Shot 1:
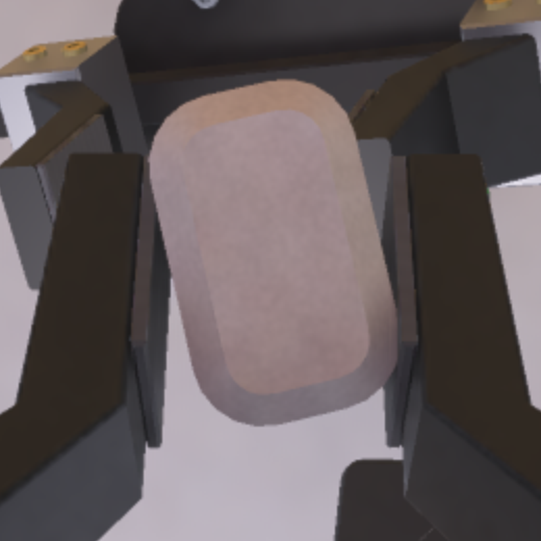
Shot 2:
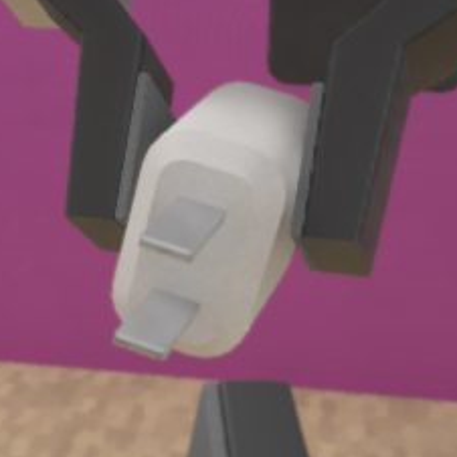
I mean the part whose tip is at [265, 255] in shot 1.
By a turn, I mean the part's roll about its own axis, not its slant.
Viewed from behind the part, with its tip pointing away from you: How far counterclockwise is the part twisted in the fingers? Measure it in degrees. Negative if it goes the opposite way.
13

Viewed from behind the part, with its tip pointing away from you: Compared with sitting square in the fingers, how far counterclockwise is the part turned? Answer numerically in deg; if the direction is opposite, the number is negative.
13

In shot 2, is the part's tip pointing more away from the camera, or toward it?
Toward

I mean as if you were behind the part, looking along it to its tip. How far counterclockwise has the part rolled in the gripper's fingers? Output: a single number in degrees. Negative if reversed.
13

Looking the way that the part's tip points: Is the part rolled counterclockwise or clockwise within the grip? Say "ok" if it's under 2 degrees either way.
Counterclockwise
